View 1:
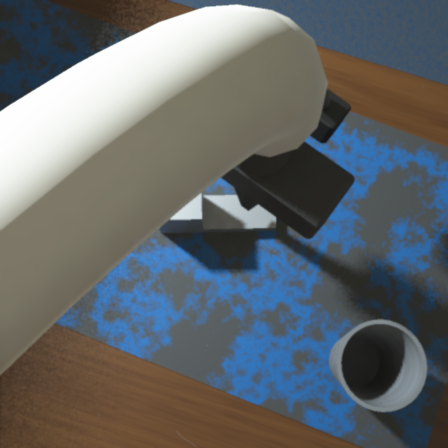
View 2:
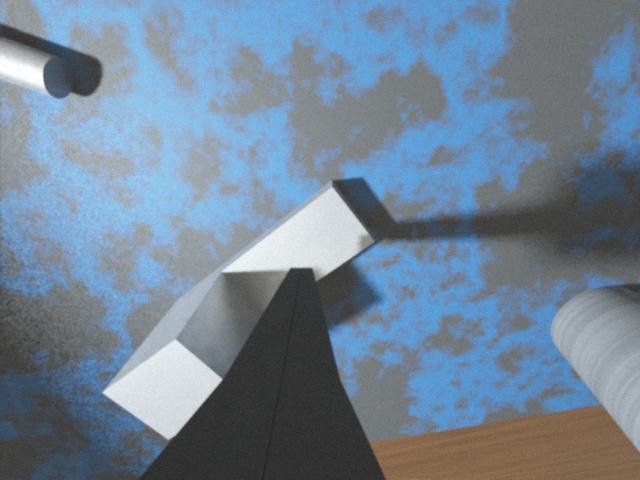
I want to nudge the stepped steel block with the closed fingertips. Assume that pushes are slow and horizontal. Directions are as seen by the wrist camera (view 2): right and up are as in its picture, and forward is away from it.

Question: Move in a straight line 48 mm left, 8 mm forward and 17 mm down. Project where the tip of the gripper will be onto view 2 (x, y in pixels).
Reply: (196, 313)

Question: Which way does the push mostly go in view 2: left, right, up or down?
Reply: left

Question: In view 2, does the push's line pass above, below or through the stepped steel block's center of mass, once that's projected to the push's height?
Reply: Above it

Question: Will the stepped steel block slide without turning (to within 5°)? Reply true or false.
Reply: false

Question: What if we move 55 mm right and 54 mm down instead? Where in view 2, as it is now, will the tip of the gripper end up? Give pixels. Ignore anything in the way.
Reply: (431, 404)

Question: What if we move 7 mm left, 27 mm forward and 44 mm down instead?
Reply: (292, 356)

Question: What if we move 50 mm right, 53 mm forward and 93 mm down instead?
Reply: (392, 422)
